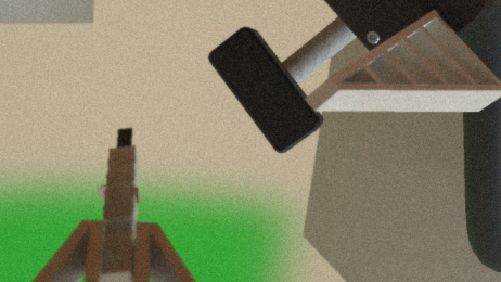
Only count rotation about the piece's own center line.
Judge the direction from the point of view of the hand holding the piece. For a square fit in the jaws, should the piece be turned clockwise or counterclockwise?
clockwise
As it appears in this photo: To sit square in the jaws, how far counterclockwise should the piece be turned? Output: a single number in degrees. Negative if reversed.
-11
